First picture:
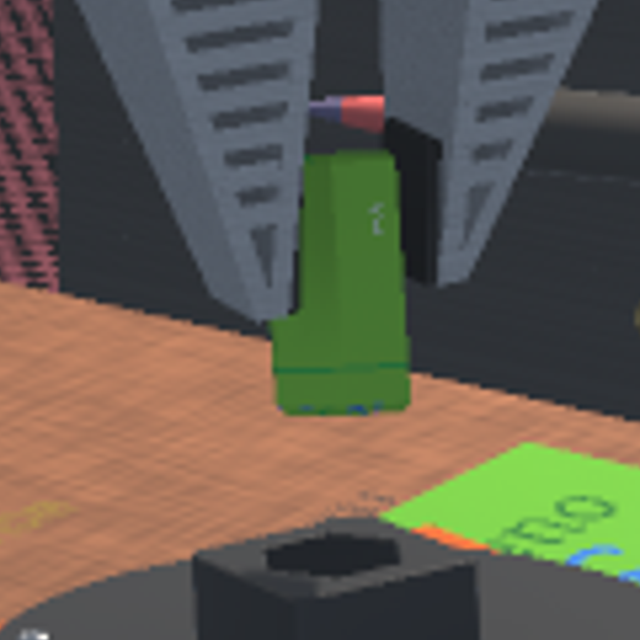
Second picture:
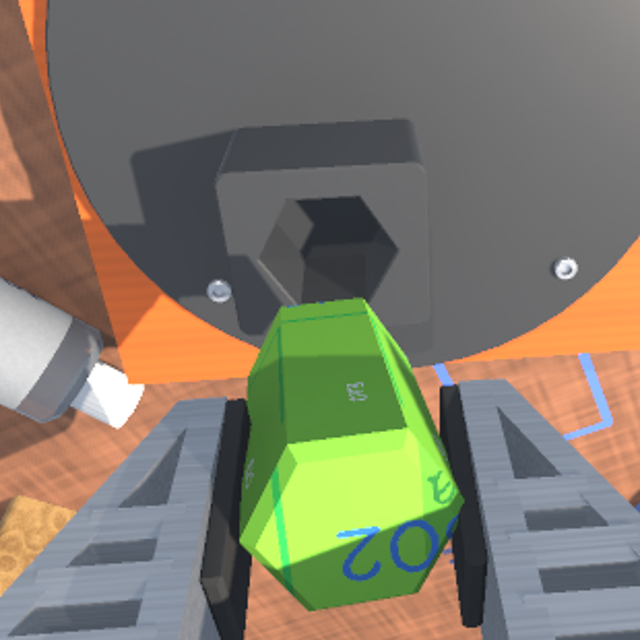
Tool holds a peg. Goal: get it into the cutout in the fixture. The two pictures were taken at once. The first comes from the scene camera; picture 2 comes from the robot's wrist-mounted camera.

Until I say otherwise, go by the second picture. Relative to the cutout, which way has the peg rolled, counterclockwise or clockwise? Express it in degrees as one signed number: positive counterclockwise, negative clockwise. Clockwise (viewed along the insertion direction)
0
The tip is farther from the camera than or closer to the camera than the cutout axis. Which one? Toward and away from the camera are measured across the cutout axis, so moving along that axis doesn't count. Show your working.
The second picture: tip at (327, 362), cutout at (328, 255)
The first picture: tip at (342, 412), cutout at (332, 554)
Let g be the gap along the axis, d the offset away from the second picture's camera, and s the offset to the right in the second picture
s ≈ 0.5 mm
In the second picture it looks 13.7 mm out along the axis: 0.46 g + 0.89 d = 13.7
In the first picture it looks 18.9 mm out along the axis: 0.95 g - 0.27 d + 0.13 s = 18.9
Solving: g = 21.1 mm, d = 4.5 mm
Final answer: Farther
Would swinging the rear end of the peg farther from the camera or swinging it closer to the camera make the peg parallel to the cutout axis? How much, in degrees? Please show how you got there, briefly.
If it were straight, the peg would be seen about 35° from end-on
It's seen about 25° from end-on
Its rear end leans 35 - 25 = 10° closer to the camera, so its tip points farther from the camera
Final answer: 10° farther
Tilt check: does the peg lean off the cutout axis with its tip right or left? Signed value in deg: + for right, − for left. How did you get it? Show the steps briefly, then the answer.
Tip at (327, 362)
30 mm back along its center line: (351, 498)
If it were straight, that would be at (320, 546)
The difference has a component of 28.6 px right
At about 10.81 px/mm, that's 28.6 / 10.81 = 2.6 mm
Its rear end leans asin(2.6 / 30) = 5° that way, so its tip points left
Final answer: -5
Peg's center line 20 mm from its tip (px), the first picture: (333, 264)
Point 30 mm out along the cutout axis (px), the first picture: (319, 341)
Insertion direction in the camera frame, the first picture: [0.09, 0.98, 0.17]
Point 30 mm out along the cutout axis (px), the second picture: (322, 375)
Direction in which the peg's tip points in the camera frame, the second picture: [-0.18, -0.35, 0.92]
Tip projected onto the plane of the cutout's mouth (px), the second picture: (330, 282)
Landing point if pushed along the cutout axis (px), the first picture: (351, 562)
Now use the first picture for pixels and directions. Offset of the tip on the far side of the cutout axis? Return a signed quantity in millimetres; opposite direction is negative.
-3.9
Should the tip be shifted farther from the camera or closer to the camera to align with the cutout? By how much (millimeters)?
3.9 mm farther
